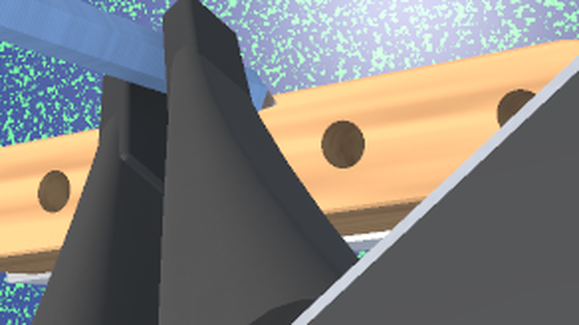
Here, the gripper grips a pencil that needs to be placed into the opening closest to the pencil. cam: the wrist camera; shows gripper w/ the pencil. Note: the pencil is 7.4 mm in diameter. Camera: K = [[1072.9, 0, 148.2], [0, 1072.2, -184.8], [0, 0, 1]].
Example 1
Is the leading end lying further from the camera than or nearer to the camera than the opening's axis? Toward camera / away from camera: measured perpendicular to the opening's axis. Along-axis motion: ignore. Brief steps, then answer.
Leading end at (274, 103), opening at (342, 144)
Gap along the axis ≈ 31.8 mm
Pushed straight in, it lands at (350, 130)
Its miss has a component of 3.3 px nearer to the camera
Scale that way ≈ 5.18 px/mm
Offset = 3.3 / 5.18 = 0.6 mm
Answer: nearer
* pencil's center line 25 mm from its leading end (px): (198, 75)
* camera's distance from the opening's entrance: 20.9 cm
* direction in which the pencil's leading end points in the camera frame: [0.53, 0.36, 0.77]
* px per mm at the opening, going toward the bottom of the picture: 5.6
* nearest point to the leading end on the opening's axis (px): (266, 119)
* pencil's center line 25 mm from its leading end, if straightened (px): (198, 75)
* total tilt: 0°
